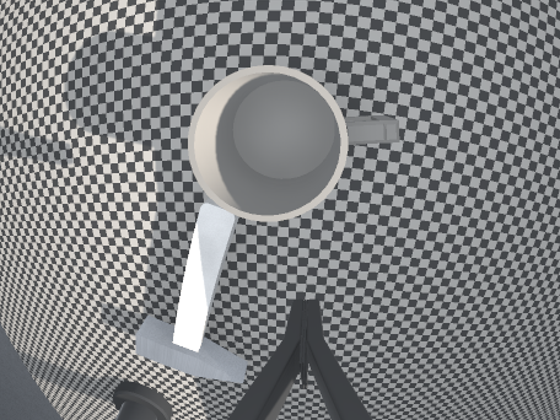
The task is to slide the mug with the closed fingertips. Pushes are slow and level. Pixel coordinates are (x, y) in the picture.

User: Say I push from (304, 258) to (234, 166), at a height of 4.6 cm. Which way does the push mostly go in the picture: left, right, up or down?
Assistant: up

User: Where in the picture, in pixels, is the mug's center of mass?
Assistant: (287, 133)

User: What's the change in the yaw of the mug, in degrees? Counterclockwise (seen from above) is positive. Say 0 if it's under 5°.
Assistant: -32
